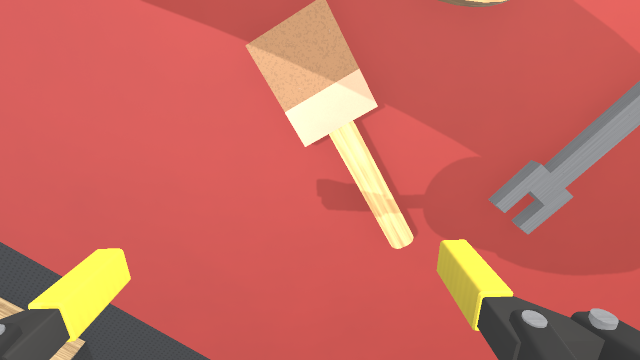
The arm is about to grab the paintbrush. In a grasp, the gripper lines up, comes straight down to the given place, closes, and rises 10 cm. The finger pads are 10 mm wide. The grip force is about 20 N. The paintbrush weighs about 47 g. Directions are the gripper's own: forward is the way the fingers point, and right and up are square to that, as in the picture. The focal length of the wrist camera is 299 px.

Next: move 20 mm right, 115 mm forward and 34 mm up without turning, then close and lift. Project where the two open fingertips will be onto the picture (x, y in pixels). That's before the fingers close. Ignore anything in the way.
(249, 116) and (406, 112)

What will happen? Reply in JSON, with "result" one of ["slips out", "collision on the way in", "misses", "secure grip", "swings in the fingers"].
{"result": "secure grip"}

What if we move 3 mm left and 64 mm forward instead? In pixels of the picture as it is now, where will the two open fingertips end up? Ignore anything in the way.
(193, 193) and (386, 188)

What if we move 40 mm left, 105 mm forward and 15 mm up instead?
(157, 149) and (317, 145)

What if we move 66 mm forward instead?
(199, 191) and (391, 187)
